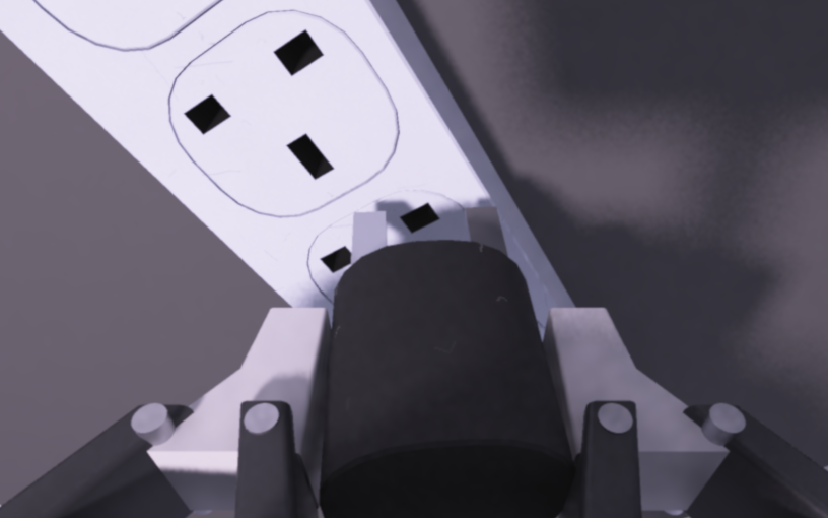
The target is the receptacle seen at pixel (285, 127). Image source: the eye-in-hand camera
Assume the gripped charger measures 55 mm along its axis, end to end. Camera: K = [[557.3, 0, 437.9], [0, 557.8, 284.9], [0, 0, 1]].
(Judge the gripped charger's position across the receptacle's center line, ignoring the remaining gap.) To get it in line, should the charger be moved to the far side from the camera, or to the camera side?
To the camera side, 19 mm.
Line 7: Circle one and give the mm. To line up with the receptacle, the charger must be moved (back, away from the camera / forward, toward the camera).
Forward, toward the camera, 19 mm
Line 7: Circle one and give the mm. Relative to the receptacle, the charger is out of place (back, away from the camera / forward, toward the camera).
Back, away from the camera, 19 mm
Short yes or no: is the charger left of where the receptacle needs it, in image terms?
No
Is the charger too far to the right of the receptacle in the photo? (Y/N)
Y
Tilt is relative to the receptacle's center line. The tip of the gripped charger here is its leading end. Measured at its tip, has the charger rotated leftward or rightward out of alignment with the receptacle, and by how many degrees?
Leftward, 3.8°
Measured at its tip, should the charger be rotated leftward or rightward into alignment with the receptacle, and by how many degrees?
Rightward, 3.8°
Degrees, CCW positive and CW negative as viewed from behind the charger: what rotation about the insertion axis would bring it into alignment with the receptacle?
30.4°
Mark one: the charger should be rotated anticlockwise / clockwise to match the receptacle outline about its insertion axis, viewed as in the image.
anticlockwise
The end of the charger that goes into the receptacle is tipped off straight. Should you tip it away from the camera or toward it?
away
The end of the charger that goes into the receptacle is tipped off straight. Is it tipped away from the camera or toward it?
toward
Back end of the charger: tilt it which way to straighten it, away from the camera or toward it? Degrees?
Toward the camera, 4.0°
